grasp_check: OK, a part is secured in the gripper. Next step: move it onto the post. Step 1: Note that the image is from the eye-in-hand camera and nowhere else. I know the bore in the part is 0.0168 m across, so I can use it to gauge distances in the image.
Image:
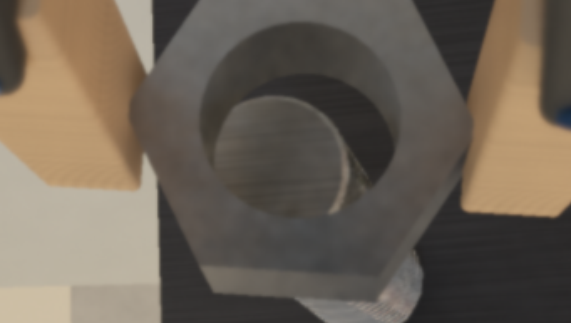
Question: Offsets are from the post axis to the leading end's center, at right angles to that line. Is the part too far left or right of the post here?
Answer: right

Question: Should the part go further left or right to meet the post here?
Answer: left

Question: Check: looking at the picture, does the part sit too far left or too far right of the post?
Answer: Too far right

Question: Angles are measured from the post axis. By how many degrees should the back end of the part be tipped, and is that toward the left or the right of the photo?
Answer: 9.4°, toward the left.
